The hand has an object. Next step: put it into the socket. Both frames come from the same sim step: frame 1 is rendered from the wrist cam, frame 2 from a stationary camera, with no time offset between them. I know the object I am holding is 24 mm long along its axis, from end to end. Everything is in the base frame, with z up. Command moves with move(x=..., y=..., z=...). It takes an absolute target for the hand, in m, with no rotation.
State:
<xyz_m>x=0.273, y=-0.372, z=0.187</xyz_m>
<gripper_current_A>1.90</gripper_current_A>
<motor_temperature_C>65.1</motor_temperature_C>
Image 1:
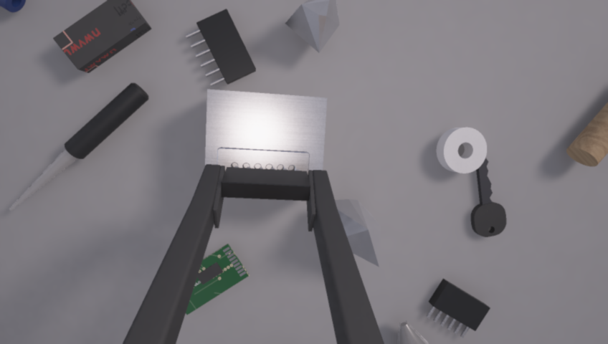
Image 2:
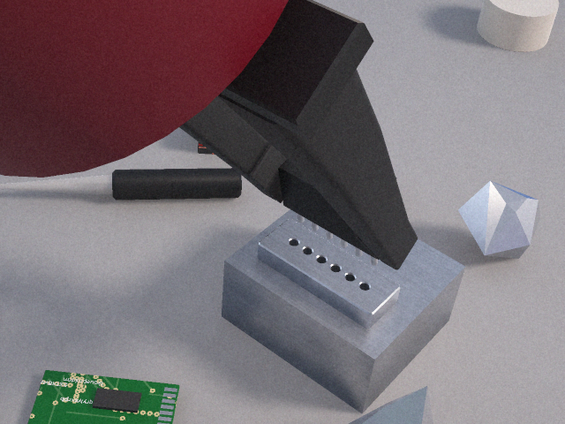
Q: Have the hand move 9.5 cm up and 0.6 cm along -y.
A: move(x=0.273, y=-0.378, z=0.282)

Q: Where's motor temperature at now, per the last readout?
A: 65.1 C
